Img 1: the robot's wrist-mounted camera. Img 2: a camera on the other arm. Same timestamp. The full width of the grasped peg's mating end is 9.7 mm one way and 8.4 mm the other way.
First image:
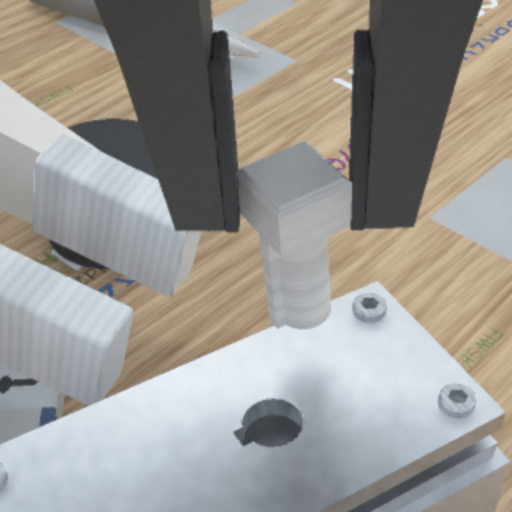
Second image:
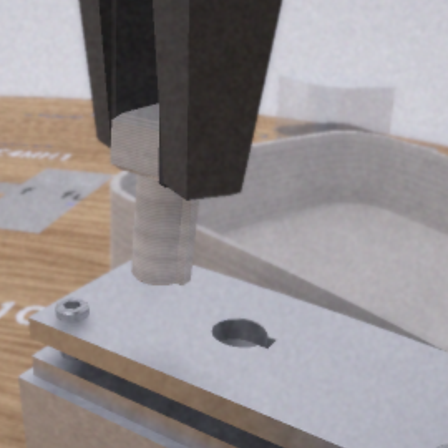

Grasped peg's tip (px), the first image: (304, 311)
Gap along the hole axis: 11 mm
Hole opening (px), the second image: (239, 332)
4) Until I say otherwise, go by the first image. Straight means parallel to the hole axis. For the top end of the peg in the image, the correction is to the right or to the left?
right
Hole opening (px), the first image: (272, 421)
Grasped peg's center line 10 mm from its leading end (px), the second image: (162, 216)
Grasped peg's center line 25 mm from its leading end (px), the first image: (292, 180)
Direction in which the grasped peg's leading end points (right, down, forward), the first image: [0.05, 0.61, 0.79]
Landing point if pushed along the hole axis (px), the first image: (304, 358)
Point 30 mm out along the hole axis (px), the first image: (264, 277)
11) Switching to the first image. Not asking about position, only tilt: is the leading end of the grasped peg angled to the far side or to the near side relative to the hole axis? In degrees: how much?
Far side, 1.6°
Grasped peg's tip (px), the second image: (157, 274)
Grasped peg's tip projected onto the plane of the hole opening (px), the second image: (156, 332)
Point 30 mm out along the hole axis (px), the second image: (255, 160)
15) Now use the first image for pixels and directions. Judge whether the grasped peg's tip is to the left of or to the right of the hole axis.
Right
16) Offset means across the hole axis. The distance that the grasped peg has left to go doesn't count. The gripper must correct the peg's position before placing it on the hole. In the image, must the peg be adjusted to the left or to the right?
To the left
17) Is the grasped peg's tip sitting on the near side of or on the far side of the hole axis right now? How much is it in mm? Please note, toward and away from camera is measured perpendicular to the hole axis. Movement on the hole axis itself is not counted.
Far side, 13 mm
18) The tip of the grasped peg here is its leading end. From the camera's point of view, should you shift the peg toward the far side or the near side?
The near side
